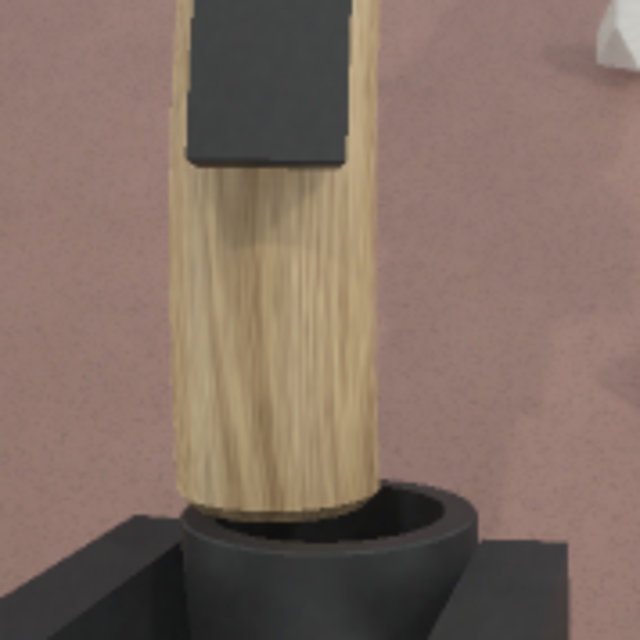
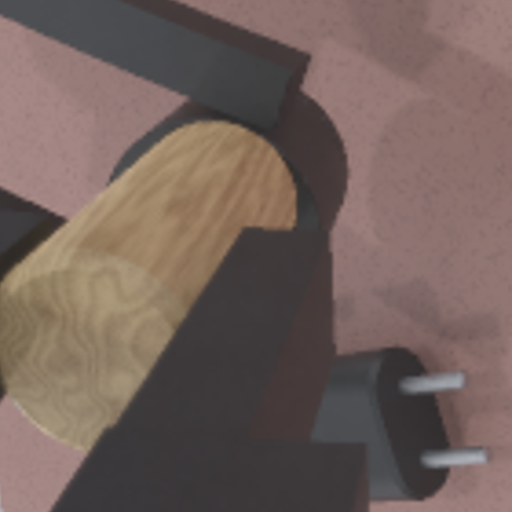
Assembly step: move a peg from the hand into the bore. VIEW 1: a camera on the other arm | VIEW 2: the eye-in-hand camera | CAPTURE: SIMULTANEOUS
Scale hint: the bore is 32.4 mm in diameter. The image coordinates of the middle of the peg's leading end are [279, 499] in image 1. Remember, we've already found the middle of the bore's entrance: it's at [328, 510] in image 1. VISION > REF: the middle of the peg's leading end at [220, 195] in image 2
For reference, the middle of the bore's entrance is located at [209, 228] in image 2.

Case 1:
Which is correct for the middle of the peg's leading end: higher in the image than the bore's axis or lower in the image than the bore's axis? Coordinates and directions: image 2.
higher
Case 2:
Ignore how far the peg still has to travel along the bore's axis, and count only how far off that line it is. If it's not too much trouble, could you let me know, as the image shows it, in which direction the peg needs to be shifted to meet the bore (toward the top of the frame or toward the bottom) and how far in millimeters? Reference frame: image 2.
Toward the bottom of the frame, 6.8 mm
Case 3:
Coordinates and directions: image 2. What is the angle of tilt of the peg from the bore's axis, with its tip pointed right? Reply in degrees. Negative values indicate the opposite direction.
0
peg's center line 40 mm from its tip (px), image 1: [272, 210]
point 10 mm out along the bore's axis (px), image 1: [325, 439]
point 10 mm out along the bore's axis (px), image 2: [196, 246]
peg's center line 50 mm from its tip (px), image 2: [139, 298]
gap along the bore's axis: 1.0 mm
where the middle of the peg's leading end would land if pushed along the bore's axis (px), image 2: [221, 194]
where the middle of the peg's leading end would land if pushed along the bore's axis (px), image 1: [279, 506]
